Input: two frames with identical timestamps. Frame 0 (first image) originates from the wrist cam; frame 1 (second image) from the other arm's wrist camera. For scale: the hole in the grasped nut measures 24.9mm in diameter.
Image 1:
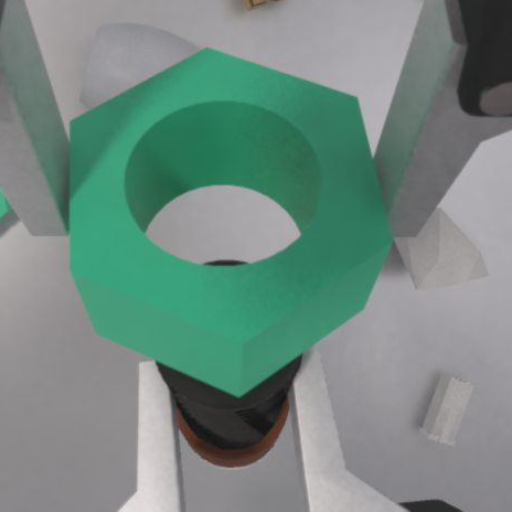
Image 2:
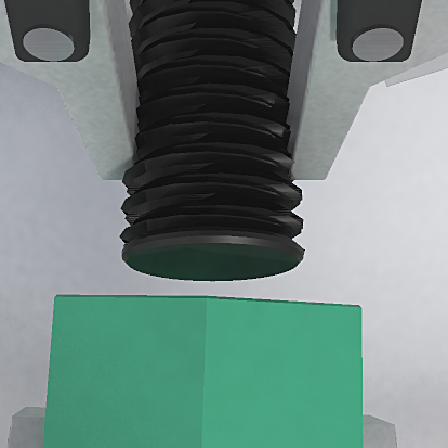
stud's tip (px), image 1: [226, 330]
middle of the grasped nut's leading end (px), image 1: [222, 254]
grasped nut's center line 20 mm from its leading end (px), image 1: [222, 179]
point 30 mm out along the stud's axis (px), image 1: [223, 263]
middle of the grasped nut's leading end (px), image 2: [208, 302]
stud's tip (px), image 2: [212, 264]
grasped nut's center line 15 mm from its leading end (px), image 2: [204, 414]
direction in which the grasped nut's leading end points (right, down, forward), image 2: [0.03, -0.98, 0.20]
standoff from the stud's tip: 3.0 mm
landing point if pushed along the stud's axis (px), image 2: [208, 281]
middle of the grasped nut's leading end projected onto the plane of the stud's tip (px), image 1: [222, 261]
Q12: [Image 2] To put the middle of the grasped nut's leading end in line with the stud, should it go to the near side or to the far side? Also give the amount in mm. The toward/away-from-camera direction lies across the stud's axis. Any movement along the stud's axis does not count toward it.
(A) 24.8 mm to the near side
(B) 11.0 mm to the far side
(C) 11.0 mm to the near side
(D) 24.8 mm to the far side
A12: C
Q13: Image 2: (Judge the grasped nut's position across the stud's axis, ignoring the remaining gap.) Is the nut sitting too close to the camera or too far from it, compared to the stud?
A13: Too far
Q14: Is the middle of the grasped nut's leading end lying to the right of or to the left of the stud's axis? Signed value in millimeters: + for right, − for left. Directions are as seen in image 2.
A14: -0.5
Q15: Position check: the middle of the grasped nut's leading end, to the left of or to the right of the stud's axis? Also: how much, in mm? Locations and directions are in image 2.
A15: left, 0.5 mm
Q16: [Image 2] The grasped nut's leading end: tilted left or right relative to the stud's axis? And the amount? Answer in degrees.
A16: right, 1.9°
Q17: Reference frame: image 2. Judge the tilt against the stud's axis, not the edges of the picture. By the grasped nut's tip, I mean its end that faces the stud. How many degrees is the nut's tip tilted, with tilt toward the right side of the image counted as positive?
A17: 1.9°
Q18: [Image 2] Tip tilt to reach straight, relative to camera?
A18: 7.6° away from the camera.
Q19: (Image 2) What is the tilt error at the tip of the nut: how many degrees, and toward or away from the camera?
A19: 7.6° toward the camera
